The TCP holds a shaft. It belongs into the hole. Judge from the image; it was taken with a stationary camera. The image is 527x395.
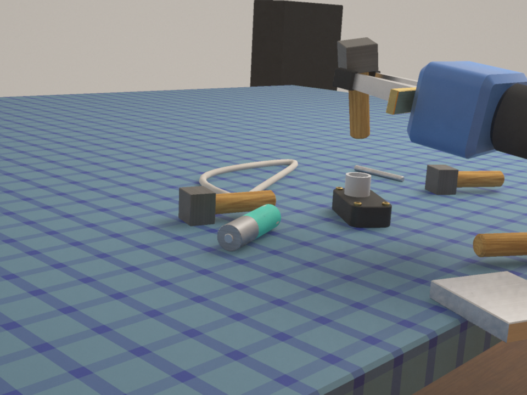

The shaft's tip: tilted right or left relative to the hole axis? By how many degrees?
Right, 6 deg
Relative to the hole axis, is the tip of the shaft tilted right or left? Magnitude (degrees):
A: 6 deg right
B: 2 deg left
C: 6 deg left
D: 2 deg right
A
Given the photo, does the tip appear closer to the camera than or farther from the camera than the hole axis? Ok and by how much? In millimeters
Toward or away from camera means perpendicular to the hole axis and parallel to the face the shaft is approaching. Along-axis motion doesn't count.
Can't tell exactly from this view: probably between 15 mm closer and 2 mm farther. I'd look again from closer, or from another side.
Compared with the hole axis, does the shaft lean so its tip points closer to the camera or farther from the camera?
Farther
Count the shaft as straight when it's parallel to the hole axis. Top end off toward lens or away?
toward
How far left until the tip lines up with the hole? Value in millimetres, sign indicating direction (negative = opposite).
-1
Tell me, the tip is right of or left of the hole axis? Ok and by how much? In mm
Left, 1 mm
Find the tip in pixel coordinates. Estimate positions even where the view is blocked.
(360, 136)
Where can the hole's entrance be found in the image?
(358, 174)
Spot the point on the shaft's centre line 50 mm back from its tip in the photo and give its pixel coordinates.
(358, 73)
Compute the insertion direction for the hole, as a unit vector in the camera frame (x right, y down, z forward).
[-0.05, 0.97, 0.23]
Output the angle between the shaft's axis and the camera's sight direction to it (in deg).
69 deg
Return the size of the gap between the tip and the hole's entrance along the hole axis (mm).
32 mm
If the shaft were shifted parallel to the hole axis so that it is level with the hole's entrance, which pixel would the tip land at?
(356, 176)
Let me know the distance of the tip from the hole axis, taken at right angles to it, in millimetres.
7 mm
